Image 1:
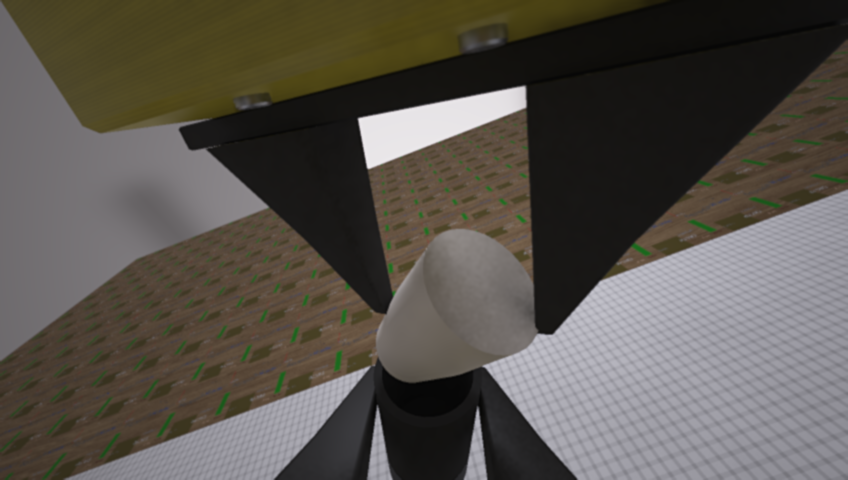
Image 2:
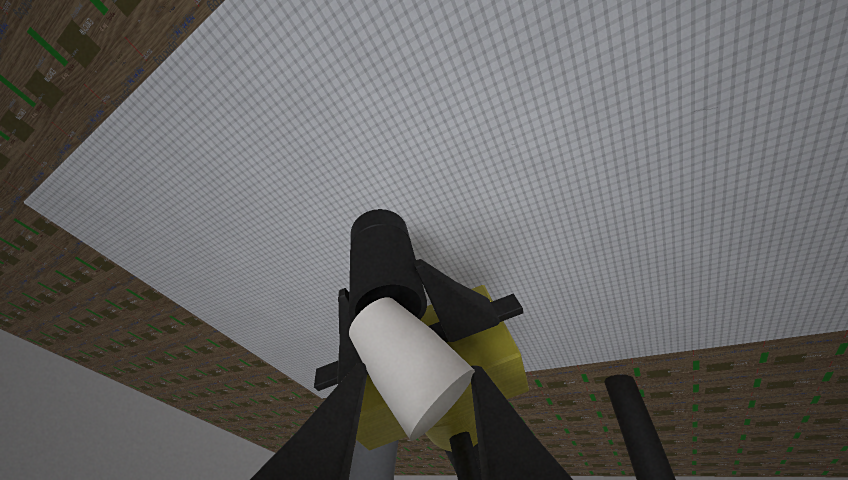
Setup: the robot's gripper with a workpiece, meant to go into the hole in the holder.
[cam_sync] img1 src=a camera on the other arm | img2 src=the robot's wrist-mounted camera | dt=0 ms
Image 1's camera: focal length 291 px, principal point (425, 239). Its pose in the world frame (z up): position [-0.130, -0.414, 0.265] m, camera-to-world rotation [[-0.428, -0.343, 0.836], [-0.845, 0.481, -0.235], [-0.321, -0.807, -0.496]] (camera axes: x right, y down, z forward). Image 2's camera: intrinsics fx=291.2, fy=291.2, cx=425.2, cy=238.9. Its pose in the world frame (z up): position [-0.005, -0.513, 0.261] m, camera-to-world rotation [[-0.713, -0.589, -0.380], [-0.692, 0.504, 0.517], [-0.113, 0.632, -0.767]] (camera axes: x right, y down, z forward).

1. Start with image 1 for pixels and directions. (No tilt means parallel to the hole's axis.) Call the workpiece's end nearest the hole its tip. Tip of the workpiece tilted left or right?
Left
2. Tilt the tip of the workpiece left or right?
Right
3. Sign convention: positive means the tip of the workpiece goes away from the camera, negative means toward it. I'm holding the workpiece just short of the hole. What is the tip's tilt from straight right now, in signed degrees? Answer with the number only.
20
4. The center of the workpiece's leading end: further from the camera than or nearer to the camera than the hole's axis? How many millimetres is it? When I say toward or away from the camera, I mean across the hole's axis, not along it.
further, 5.2 mm
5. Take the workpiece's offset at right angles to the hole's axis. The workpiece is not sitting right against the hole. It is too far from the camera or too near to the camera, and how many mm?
Too far from the camera, by 5.2 mm.
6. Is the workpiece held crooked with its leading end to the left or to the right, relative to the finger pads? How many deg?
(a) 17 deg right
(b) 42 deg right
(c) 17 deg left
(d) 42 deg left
d
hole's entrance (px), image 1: (427, 369)
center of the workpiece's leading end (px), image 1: (410, 343)
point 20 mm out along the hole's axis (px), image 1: (427, 329)
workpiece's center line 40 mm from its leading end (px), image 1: (475, 292)
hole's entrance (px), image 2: (389, 309)
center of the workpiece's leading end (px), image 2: (373, 319)
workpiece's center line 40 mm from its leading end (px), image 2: (436, 394)
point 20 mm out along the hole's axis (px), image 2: (393, 346)
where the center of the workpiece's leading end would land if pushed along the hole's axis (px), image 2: (372, 307)
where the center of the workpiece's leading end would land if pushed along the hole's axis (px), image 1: (410, 356)
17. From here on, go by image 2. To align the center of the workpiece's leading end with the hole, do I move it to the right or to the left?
right
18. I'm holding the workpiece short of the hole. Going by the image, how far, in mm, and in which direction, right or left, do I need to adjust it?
7.2 mm, right
